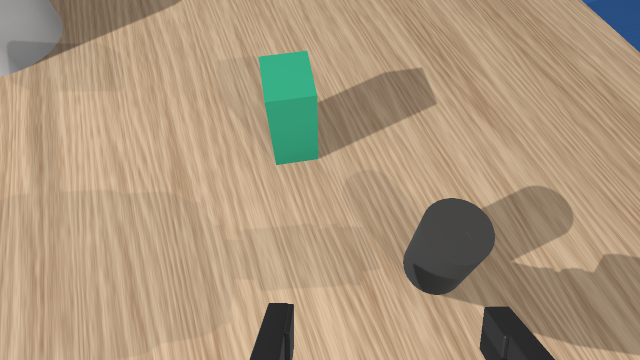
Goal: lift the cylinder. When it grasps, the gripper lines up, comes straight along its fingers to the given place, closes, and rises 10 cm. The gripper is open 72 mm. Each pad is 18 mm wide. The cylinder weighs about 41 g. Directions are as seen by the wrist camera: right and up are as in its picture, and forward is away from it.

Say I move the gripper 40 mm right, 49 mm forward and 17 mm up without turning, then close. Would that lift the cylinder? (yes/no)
yes

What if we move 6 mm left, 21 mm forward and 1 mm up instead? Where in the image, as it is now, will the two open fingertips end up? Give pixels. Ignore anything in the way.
[284, 305] and [448, 308]

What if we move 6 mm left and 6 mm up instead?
[278, 308] and [465, 311]

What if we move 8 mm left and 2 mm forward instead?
[273, 322] and [458, 325]

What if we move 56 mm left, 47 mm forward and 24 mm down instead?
[188, 338] and [331, 340]

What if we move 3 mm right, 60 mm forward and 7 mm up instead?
[306, 271] and [441, 273]
